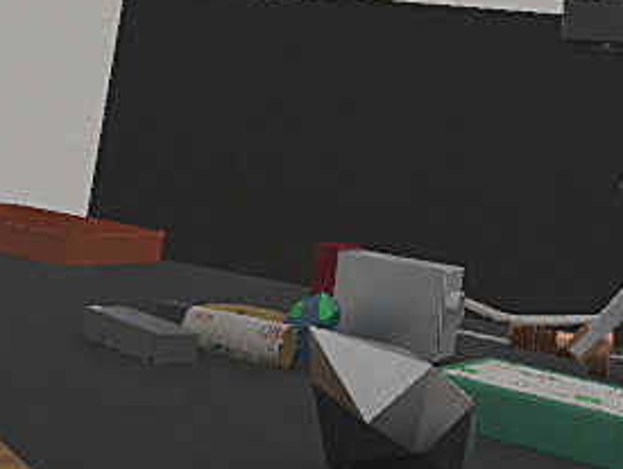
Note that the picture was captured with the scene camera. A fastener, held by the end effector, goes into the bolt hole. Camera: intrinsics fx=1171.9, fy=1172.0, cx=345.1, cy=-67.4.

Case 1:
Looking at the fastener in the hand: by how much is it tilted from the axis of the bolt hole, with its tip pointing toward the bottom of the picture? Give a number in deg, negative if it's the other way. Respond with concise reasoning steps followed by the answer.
Tip at [509, 335]
30 mm back along its center line: [572, 346]
If it were straight, that would be at [571, 347]
The difference has a component of 0.8 px toward the top of the picture
At about 2.2 px/mm, that's 0.8 / 2.2 = 0.4 mm
Its rear end leans asin(0.4 / 30) = 1° that way, so its tip points toward the bottom of the picture
So: 1

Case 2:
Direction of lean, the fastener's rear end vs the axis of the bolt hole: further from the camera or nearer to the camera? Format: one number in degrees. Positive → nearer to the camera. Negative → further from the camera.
-7

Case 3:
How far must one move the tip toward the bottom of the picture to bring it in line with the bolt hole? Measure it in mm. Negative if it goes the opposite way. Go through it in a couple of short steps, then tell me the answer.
Tip at [509, 335], bolt hole at [460, 308]
Gap along the axis ≈ 25.7 mm
Pushed straight in, it lands at [459, 325]
Its miss has a component of 17.3 px toward the bottom of the picture
Scale that way ≈ 2.12 px/mm
Offset = 17.3 / 2.12 = 8.2 mm
So: -8.2
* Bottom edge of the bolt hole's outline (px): [459, 321]
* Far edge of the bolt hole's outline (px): [464, 308]
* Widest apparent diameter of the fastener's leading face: 25 px
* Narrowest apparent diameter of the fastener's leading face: 2 px
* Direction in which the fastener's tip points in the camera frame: [-0.96, -0.09, 0.27]
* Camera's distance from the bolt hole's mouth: 61.1 cm
